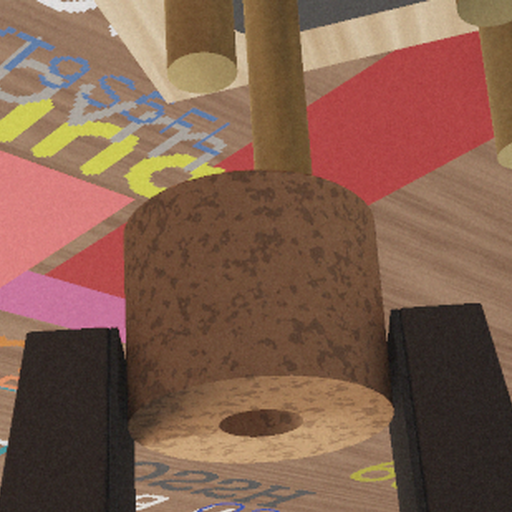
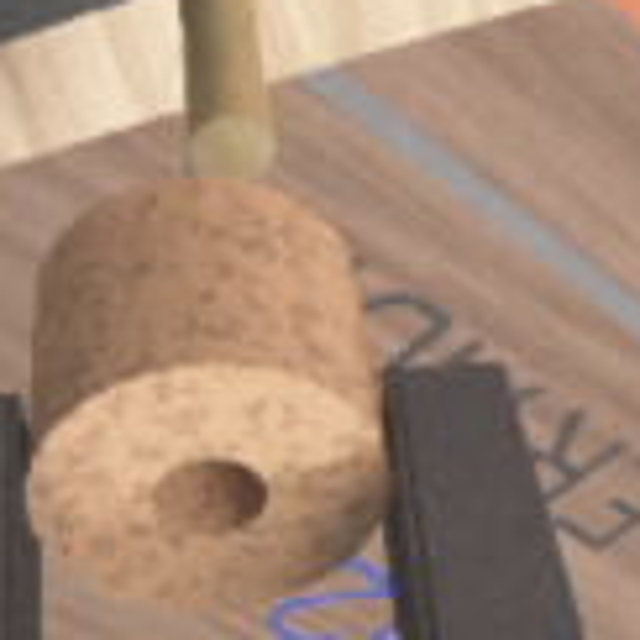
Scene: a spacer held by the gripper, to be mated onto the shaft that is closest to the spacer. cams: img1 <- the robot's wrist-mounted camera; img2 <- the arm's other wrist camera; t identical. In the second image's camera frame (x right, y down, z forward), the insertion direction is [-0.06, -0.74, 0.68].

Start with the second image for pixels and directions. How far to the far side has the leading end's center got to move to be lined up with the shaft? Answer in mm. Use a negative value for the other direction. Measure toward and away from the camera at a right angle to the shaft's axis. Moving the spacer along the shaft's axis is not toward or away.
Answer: 0

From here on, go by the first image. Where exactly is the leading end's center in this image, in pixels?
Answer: [249, 232]

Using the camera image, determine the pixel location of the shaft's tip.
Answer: [202, 73]

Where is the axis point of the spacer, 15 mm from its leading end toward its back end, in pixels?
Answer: [259, 395]

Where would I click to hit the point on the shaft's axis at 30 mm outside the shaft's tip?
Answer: [219, 383]

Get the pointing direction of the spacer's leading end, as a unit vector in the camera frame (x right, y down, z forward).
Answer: [-0.06, -0.94, 0.34]

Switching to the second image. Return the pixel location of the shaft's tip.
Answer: [231, 152]

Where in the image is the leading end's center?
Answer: [196, 302]

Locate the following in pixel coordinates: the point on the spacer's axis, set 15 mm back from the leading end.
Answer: [207, 468]

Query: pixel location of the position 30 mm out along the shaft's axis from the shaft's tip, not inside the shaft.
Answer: [259, 445]

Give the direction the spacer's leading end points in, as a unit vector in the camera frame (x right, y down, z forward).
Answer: [-0.06, -0.74, 0.67]

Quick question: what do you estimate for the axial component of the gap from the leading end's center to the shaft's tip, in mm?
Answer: 16 mm

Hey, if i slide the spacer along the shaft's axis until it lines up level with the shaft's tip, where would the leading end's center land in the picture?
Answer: [186, 156]

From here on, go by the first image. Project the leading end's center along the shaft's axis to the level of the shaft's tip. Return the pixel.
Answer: [238, 70]
